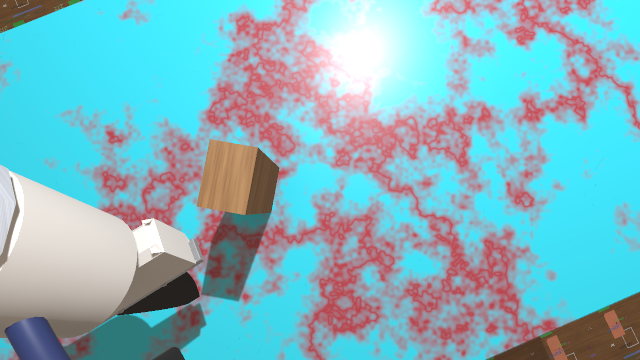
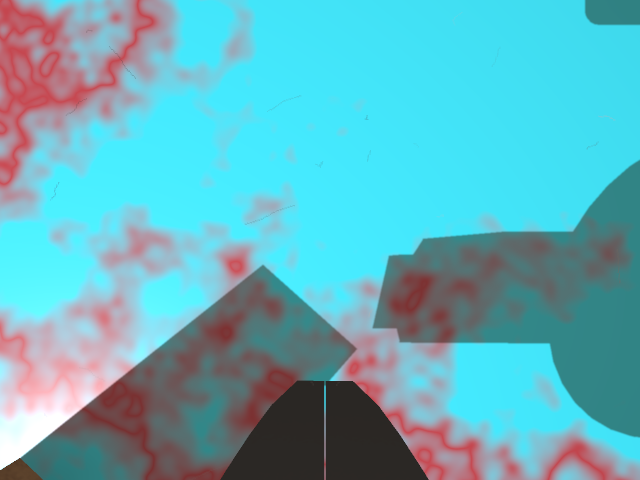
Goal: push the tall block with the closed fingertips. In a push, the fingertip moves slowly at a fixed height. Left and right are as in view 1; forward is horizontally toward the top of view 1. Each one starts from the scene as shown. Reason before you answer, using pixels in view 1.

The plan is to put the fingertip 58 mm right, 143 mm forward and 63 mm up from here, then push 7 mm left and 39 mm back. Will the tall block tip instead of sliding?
Center of mass: (246, 183)
Path: (246, 118) to (235, 171)
The push is 102 mm up, and the edge of the base is 23 mm past the center of mass.
Tipping takes table friction over about 0.2, and most tables have more.
Answer: Yes

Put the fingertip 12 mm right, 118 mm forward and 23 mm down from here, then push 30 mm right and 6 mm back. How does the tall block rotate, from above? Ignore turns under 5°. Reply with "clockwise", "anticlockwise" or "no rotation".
Center of mass: (246, 183)
Path: (217, 165) to (247, 171)
Looking along the push, its line passes 13 mm left of the center of mass.
Pushing on the left turns it clockwise.
Answer: clockwise
